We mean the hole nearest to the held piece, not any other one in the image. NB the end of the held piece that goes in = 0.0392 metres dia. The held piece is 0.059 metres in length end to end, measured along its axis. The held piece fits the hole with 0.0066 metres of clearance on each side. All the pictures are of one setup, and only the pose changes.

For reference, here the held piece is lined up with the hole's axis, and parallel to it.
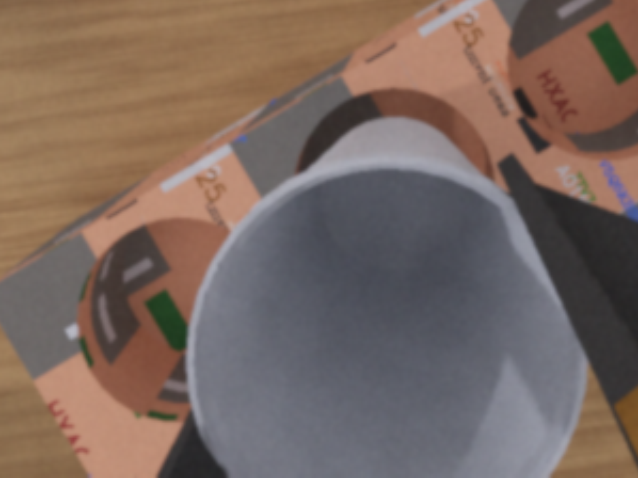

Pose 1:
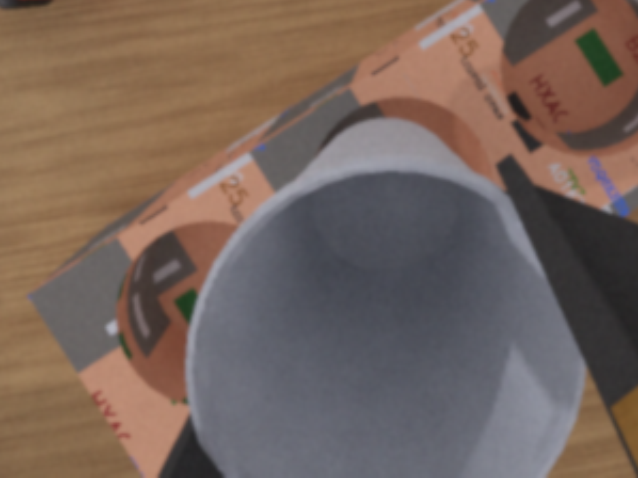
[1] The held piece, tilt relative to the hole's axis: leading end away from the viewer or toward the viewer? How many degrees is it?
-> 0°

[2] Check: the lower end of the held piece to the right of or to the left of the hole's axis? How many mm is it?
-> Left, 4.2 mm

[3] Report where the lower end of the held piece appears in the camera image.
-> [385, 195]

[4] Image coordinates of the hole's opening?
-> [401, 189]

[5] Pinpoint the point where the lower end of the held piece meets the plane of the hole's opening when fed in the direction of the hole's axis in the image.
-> [387, 170]

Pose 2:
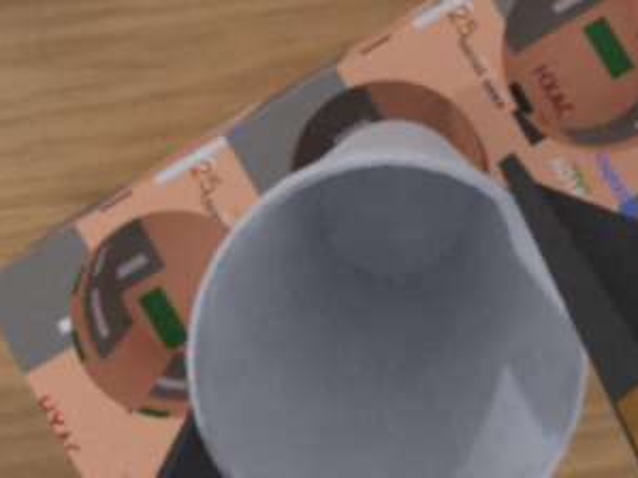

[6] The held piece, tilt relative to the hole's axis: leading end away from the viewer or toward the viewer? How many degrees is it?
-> 0°

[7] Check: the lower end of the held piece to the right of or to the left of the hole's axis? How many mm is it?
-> Right, 1.8 mm

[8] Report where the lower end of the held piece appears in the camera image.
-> [395, 198]

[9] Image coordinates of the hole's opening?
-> [389, 181]

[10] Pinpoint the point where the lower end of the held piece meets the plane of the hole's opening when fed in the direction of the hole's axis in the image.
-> [395, 193]

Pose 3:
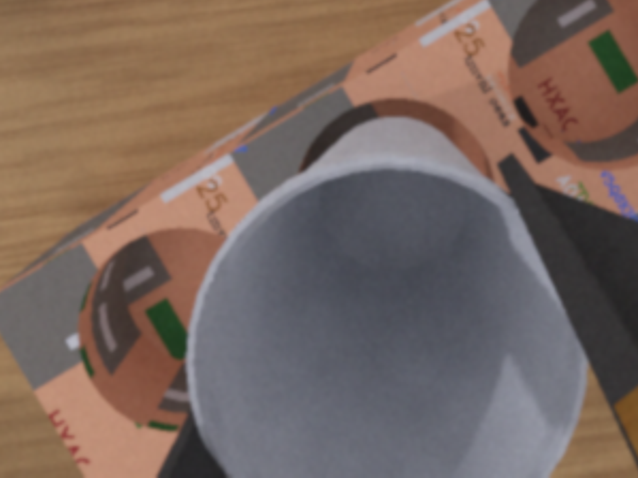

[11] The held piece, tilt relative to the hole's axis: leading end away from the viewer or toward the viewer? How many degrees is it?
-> 0°

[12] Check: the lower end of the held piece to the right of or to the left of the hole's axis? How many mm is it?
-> Left, 0.4 mm

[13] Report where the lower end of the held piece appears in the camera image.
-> [394, 194]

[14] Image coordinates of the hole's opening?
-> [395, 198]

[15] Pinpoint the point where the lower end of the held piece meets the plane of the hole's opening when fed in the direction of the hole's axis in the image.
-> [394, 188]

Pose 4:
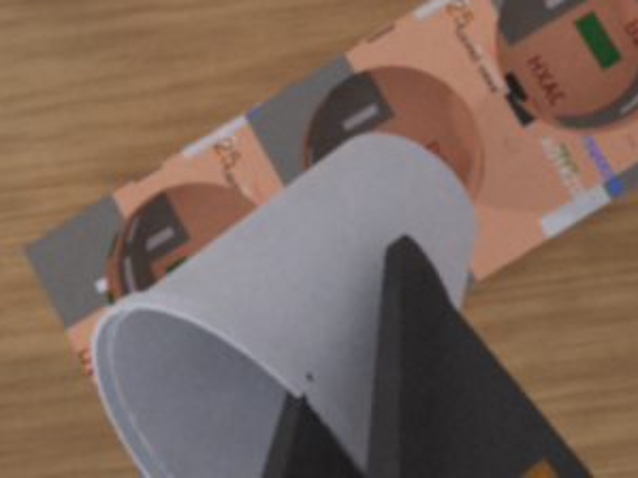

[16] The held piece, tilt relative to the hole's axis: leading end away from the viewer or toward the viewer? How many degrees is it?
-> Toward, 25°

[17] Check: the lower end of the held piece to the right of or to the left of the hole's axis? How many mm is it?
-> Right, 3.5 mm

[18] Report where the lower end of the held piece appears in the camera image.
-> [399, 204]

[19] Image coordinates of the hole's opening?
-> [392, 158]

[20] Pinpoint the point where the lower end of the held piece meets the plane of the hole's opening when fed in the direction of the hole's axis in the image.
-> [402, 172]

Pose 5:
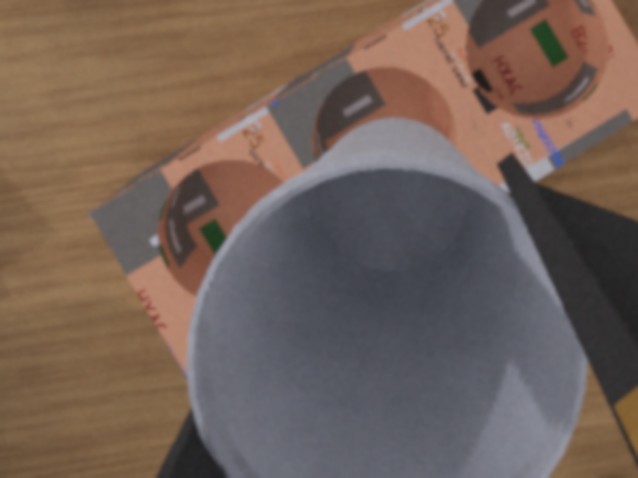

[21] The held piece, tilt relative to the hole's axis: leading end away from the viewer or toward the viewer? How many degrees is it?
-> 0°

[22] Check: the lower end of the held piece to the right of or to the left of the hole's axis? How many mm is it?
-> Right, 3.9 mm

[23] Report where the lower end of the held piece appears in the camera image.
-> [393, 195]

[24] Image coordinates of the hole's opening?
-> [384, 139]

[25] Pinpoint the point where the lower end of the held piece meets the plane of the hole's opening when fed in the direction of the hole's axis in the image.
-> [396, 127]
